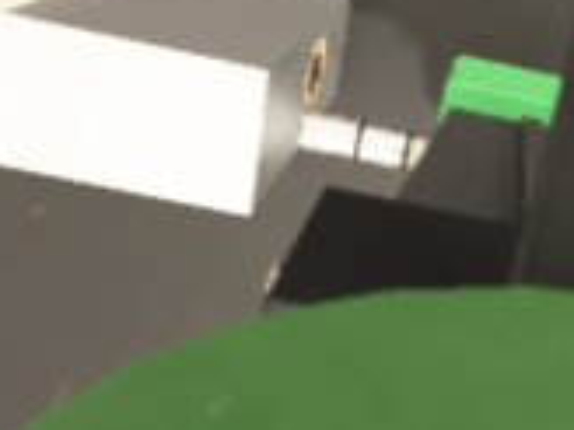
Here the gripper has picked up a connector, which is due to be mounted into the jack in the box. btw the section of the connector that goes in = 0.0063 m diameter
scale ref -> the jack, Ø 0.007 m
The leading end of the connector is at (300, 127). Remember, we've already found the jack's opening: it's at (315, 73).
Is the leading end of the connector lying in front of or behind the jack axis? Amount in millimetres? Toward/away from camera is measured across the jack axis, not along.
Can't tell exactly from this view: probably between 14.0 mm in front and 1.0 mm in front. I'd look again from closer, or from another side.

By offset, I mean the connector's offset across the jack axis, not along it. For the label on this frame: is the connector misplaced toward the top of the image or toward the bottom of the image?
Bottom

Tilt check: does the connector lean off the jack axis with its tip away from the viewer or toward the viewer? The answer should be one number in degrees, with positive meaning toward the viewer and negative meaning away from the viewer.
0.0
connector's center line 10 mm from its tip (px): (364, 141)
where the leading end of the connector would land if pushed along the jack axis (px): (299, 127)
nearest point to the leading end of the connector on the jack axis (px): (316, 73)
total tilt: 0.0 degrees
